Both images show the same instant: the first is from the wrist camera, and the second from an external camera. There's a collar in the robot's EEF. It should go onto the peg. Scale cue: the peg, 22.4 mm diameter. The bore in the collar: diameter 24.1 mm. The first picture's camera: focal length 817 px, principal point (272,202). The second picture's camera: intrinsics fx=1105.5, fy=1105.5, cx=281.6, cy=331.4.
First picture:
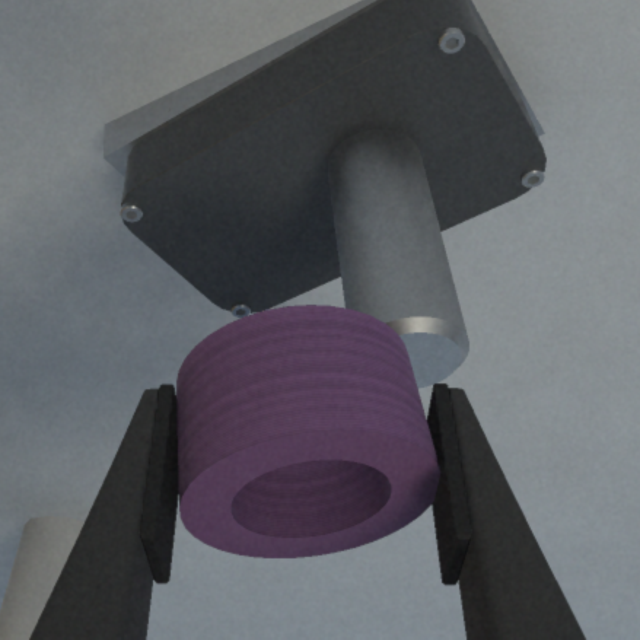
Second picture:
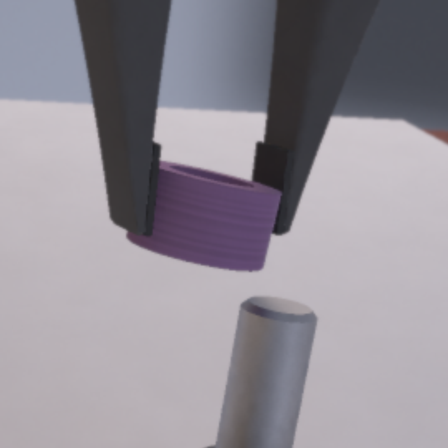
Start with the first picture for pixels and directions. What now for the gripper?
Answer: Swing the collar's rear end 3.9° left, pivoting on its leading end. Move the collar 21.2 mm right and 15.5 mm away from the camera. Then guide it straight on.
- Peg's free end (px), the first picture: (412,362)
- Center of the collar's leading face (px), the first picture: (293,378)
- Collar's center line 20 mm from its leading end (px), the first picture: (310,490)
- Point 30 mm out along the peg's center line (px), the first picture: (441,516)
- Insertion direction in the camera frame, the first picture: [-0.04, -0.69, 0.72]
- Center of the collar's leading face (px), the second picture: (195,252)
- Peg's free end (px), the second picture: (280,304)
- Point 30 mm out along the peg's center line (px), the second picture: (299,201)
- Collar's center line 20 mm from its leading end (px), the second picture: (210,182)
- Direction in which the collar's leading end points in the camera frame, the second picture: [-0.23, 0.95, 0.20]
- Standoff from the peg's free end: 11.0 mm
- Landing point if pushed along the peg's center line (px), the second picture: (188,290)
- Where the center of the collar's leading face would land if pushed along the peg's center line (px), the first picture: (290,325)
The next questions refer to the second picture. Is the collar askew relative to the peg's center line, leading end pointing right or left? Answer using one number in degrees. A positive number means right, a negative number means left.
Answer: -3.3
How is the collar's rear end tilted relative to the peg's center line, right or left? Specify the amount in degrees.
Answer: Right, 3.3°
